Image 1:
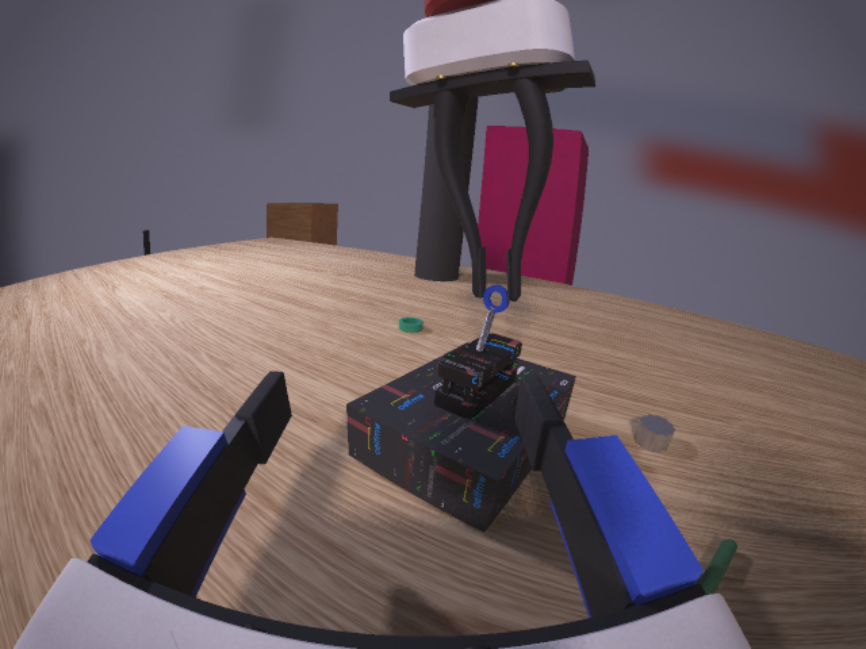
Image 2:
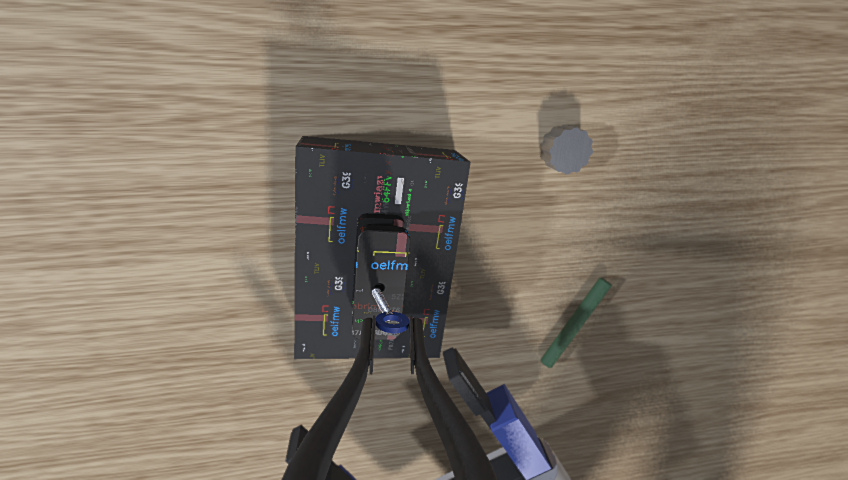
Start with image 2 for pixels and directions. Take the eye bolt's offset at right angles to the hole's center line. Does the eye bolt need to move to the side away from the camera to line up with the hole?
No

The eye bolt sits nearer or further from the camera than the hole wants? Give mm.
Further, 1.6 mm.

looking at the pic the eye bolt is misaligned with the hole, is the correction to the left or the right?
to the right

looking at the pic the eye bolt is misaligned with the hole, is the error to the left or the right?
to the left

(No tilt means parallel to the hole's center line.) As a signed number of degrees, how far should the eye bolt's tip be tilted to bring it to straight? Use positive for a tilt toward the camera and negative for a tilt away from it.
+1.7°

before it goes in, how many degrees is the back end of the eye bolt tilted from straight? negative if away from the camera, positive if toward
+1.7°

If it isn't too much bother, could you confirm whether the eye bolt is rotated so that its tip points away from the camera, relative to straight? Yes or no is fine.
Yes

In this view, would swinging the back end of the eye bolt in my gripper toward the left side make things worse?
No
